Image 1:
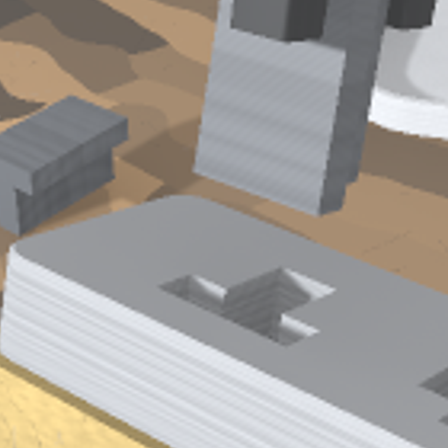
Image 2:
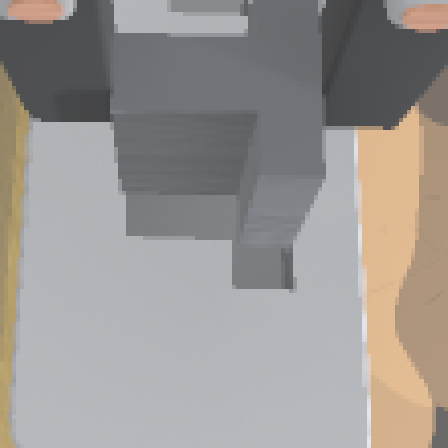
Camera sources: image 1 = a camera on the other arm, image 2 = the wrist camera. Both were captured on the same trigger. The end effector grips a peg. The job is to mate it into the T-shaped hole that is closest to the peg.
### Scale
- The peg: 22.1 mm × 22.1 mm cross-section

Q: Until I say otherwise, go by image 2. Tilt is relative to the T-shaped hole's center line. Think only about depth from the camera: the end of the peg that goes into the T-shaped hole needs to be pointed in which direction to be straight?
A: Toward the camera

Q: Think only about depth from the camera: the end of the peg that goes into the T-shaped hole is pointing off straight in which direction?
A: Away from the camera

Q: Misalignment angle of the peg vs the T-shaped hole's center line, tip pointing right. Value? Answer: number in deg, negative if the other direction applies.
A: 2

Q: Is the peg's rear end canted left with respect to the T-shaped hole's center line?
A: Yes

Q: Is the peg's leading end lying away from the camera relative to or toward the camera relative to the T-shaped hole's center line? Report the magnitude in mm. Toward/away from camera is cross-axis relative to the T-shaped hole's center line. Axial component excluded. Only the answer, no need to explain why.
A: 0.0 mm
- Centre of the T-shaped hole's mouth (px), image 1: (265, 296)
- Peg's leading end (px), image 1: (295, 183)
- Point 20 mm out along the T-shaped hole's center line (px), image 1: (286, 173)
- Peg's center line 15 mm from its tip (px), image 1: (311, 87)
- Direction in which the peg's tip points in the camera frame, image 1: [-0.14, 0.97, 0.20]
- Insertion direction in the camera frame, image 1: [-0.14, 0.96, 0.24]
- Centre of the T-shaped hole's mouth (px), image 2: (209, 203)
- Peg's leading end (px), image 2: (205, 163)
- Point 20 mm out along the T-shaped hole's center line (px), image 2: (221, 164)
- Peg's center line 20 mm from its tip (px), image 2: (210, 119)
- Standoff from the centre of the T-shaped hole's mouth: 18.2 mm
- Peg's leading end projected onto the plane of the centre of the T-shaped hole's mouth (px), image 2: (195, 199)
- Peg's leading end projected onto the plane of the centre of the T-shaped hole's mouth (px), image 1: (276, 294)
